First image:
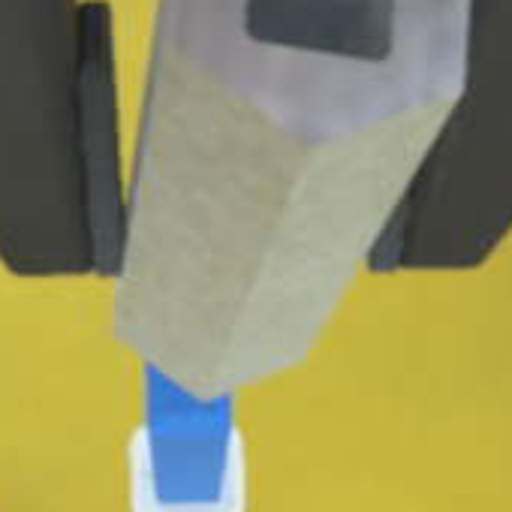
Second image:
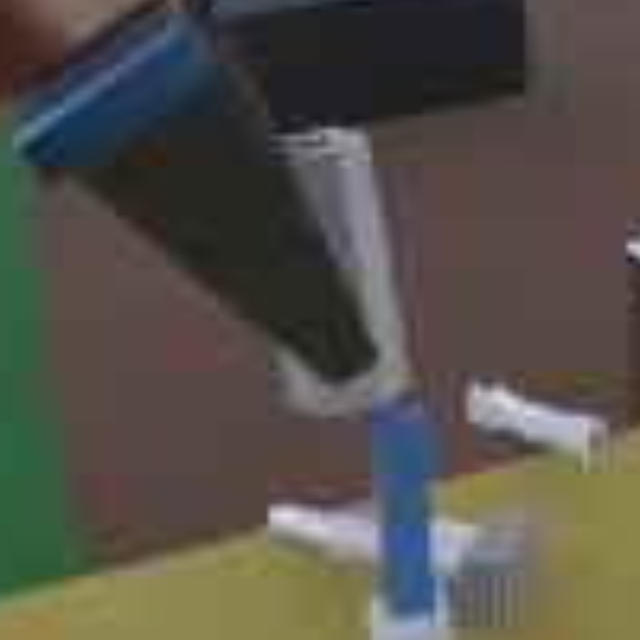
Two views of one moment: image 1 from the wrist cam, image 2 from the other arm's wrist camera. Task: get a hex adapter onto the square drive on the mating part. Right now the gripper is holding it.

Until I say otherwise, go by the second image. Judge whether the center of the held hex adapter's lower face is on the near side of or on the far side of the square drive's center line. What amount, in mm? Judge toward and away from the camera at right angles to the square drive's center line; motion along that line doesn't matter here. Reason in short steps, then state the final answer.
The second image: leading end at (350, 394), square drive at (397, 410)
The first image: leading end at (211, 296), square drive at (188, 388)
Let g be the gap along the axis, d the offset away from the second image's camera, and s the offset to the right in the second image
s ≈ -6.1 mm
In the second image it looks 2.4 mm out along the axis: 0.89 g + 0.46 d + 0.01 s = 2.4
In the first image it looks 1.5 mm across the axis (right is positive): 0.99 d - 0.12 s = 1.5
Solving: g = 2.4 mm, d = 0.8 mm
Final answer: Far side, 0.8 mm
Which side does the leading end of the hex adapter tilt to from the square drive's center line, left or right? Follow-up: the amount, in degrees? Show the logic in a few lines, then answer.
Leading end at (350, 394)
30 mm back along its center line: (309, 173)
If it were straight, that would be at (333, 178)
The difference has a component of 24.5 px left
At about 8.01 px/mm, that's 24.5 / 8.01 = 3.1 mm
Its back end leans asin(3.1 / 30) = 6° that way, so its leading end points right
Final answer: Right, 6°
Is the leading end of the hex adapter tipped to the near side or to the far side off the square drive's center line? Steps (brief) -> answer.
If it were straight, the hex adapter would be seen about 63° from end-on
It's seen about 70° from end-on
Its back end leans 70 - 63 = 7° to the far side, so its leading end points to the near side
Final answer: Near side
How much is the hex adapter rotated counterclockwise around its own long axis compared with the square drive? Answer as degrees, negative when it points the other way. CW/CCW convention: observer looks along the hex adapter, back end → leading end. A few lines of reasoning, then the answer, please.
Across its leading end, its midline runs from (294, 404) to (405, 384)
Matched to the square drive, that would run from (294, 407) to (405, 382)
So it's rolled about 7° clockwise
Final answer: -7
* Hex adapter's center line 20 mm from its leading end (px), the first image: (264, 146)
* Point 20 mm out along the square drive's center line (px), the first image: (190, 295)
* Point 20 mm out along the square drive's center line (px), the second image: (388, 269)
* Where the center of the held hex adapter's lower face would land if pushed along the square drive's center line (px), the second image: (351, 410)
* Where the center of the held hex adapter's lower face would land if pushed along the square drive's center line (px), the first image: (210, 307)
